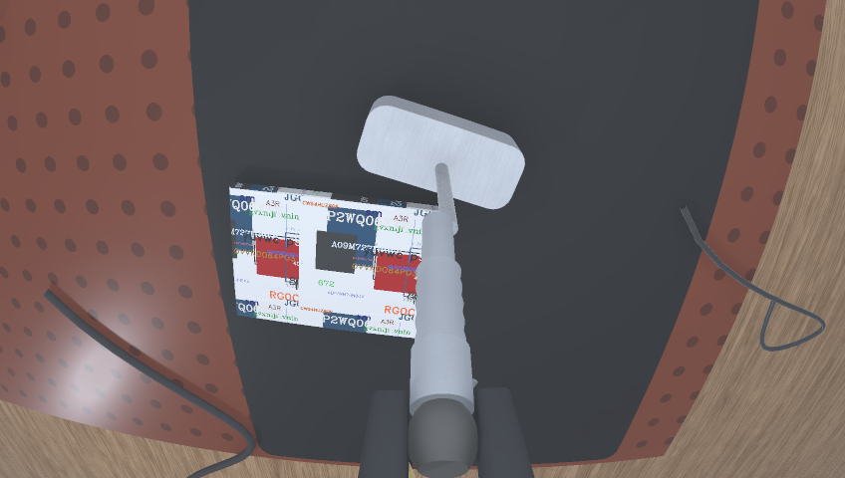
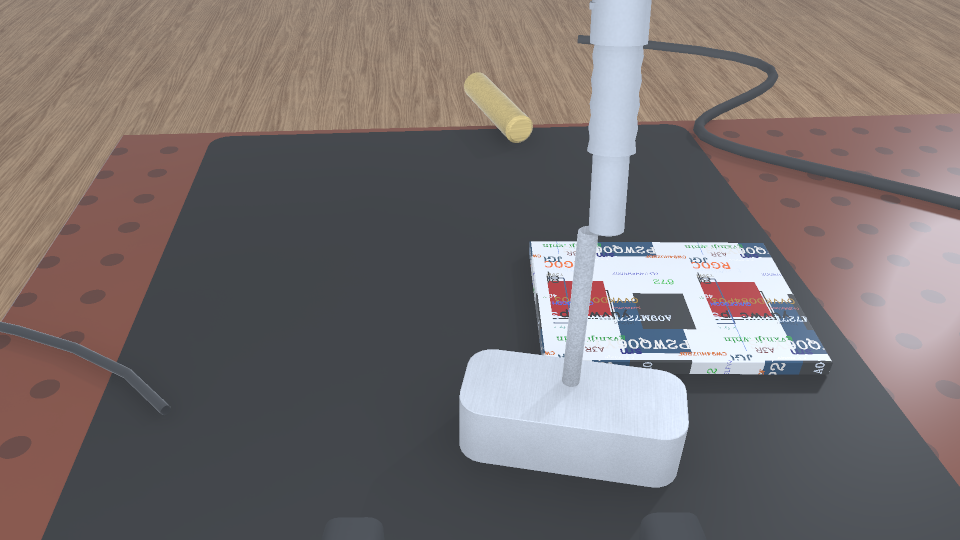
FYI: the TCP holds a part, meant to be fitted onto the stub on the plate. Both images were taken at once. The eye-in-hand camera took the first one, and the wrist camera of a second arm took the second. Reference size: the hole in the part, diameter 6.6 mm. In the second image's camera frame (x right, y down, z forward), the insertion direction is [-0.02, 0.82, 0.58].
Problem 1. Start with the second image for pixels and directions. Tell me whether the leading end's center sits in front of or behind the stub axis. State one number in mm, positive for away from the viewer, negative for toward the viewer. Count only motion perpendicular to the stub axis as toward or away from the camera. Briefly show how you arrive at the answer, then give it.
The second image: leading end at [606, 230], stub at [588, 230]
The first image: leading end at [437, 223], stub at [449, 229]
Let g be the gap along the axis, d the offset away from the second image's camera, and s the offset to the right in the second image
s ≈ 5.2 mm
In the second image it looks 0.5 mm out along the axis: 0.85 g + 0.52 d - 0.01 s = 0.5
In the first image it looks -2.7 mm out along the axis: 0.46 g + 0.79 d - 0.41 s = -2.7
Solving: g = 1.7 mm, d = -1.7 mm
Answer: -1.7
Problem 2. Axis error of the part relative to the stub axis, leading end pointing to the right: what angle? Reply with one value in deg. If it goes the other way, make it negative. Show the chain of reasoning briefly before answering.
Leading end at [606, 230]
50 mm back along its center line: [617, 56]
If it were straight, that would be at [628, 66]
The difference has a component of 11.2 px to the left
At about 3.82 px/mm, that's 11.2 / 3.82 = 2.9 mm
Its rear end leans asin(2.9 / 50) = 3° that way, so its leading end points to the right
Answer: 3
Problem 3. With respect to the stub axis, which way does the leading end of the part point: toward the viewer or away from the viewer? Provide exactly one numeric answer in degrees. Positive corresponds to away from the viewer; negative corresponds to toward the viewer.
-12
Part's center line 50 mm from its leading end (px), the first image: [440, 340]
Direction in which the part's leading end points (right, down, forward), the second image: [0.00, 0.92, 0.39]
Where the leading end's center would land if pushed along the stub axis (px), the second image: [605, 235]
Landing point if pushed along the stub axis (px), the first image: [437, 220]
